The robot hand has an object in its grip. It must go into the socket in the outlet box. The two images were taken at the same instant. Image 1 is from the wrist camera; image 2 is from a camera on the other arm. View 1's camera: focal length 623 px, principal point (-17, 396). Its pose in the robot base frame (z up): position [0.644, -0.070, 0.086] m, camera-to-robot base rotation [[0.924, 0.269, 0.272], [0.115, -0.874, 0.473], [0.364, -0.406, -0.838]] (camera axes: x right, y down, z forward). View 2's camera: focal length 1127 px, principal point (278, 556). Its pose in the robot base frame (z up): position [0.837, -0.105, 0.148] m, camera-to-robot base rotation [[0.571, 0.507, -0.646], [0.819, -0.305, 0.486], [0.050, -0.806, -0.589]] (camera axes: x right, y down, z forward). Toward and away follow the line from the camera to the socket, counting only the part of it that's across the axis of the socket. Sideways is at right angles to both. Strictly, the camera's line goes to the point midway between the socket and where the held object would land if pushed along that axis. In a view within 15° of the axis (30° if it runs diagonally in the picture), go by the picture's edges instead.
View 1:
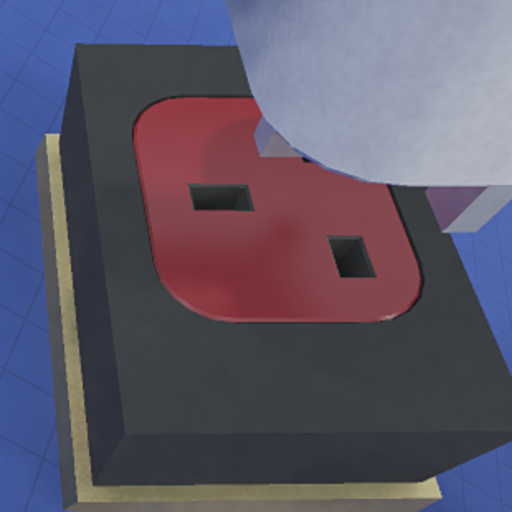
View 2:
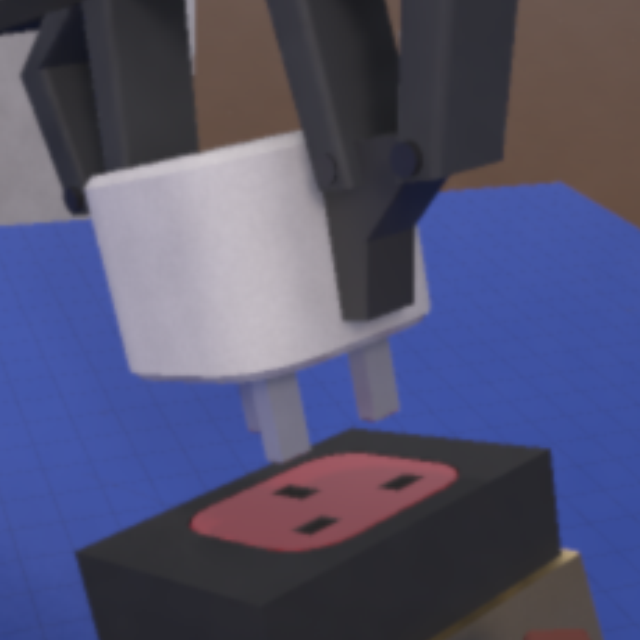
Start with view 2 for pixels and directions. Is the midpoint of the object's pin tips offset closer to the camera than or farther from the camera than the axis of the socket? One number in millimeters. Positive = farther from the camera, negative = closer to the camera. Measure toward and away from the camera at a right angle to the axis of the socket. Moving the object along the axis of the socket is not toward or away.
-4.9

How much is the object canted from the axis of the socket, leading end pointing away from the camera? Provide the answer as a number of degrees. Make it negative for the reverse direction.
-0.8

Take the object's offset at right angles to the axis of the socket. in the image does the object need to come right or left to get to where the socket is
right

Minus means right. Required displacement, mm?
-2.3 mm

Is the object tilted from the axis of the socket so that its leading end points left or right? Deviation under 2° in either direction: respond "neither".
neither

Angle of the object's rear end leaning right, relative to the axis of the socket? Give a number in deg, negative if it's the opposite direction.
-0.9

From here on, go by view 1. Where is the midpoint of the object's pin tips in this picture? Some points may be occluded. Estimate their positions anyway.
(344, 147)

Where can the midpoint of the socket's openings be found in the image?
(269, 197)

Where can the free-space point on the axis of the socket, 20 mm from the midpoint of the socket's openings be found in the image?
(342, 80)

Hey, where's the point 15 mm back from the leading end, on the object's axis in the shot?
(419, 36)

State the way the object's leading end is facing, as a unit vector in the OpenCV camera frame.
[-0.01, 0.43, 0.90]

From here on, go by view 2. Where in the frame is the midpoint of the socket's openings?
(323, 496)

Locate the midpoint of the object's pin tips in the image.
(298, 432)

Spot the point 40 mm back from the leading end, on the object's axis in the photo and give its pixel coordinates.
(251, 199)

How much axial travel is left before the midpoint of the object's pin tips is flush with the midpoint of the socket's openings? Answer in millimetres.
14.1 mm

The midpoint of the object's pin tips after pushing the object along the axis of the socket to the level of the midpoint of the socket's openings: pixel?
(312, 507)

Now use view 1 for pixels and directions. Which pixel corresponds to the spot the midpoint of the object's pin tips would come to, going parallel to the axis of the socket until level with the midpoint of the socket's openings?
(291, 223)

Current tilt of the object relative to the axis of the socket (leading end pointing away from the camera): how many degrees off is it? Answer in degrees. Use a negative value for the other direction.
0.9

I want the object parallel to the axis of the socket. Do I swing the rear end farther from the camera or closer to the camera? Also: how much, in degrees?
farther, 0.9°

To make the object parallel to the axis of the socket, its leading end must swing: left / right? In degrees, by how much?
left, 0.8°
